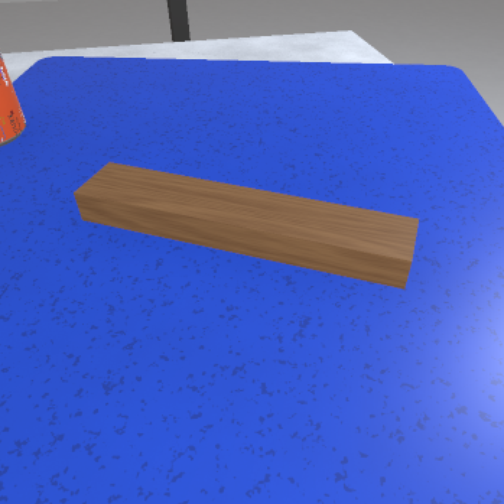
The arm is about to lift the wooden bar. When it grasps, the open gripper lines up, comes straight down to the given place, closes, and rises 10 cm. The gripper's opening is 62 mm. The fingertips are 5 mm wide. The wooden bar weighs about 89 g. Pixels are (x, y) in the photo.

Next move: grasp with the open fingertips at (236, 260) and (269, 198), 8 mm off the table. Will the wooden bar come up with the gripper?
Yes
